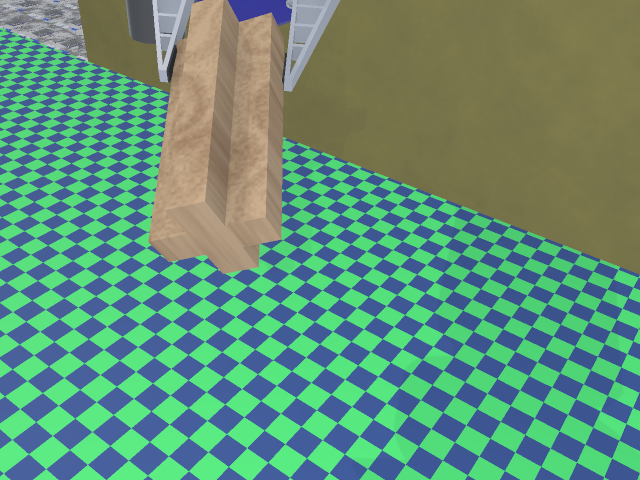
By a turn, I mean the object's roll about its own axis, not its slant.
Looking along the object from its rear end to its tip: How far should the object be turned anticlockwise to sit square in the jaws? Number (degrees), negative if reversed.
+22
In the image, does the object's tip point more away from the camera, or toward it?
Toward
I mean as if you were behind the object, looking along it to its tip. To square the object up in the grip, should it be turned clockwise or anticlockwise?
Anticlockwise
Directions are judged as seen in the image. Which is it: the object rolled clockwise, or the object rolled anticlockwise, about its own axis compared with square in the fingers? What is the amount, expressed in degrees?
22° anticlockwise
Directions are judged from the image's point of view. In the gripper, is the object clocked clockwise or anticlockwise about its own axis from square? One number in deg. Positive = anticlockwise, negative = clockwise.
+22
